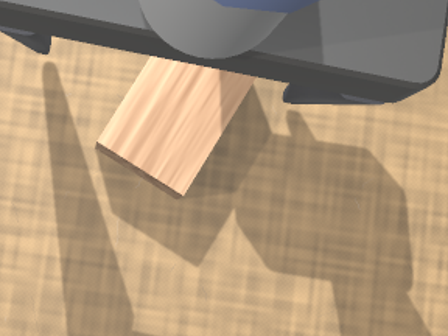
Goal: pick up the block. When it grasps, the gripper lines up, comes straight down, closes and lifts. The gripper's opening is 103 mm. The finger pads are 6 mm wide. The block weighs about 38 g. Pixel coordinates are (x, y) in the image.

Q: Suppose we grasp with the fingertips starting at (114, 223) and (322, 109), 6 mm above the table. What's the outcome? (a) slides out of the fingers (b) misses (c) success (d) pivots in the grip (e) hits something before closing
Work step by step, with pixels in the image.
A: Way in: clear.
The fingers overlap it by 18 mm from their tips.
They meet a corner or a slope.
That's too steep for friction to hold.
Answer: a
